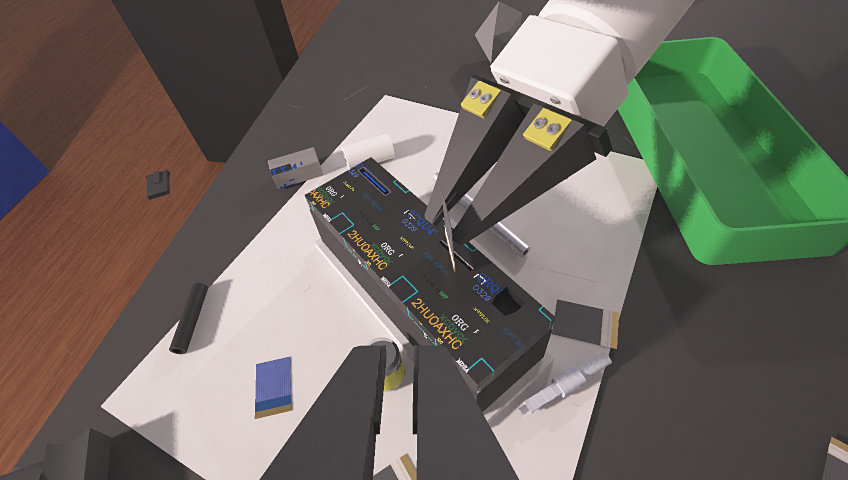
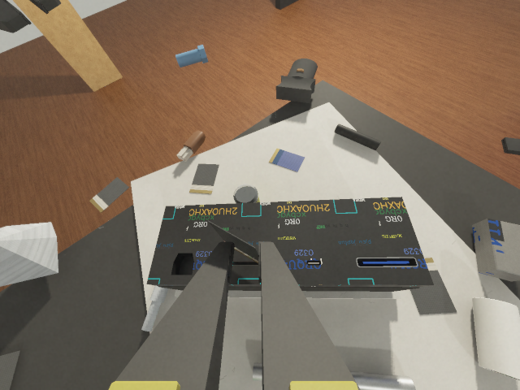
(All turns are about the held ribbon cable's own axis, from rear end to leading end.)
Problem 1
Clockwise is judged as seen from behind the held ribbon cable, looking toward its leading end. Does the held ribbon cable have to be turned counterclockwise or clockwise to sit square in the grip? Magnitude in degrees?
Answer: 30.8 degrees counterclockwise

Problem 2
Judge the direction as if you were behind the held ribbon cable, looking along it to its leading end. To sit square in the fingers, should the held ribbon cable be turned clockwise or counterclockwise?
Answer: counterclockwise

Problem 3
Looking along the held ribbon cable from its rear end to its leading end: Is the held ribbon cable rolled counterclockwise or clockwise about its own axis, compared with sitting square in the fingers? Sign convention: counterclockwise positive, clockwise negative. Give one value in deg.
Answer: -30.8

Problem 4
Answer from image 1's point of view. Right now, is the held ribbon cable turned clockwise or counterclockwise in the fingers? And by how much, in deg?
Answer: 30.8 degrees clockwise
